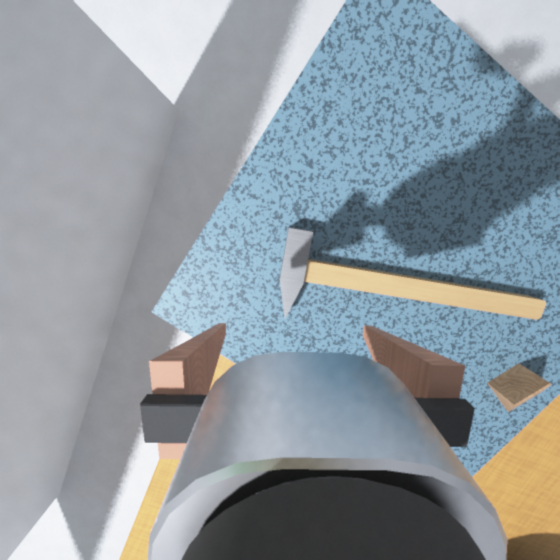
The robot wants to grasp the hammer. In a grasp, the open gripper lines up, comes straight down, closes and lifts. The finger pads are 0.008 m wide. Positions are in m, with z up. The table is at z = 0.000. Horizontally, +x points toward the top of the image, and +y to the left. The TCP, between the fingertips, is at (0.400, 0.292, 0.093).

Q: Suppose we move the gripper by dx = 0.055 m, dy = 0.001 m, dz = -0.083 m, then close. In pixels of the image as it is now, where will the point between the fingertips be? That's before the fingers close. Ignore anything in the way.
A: (289, 230)

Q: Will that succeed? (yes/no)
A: yes
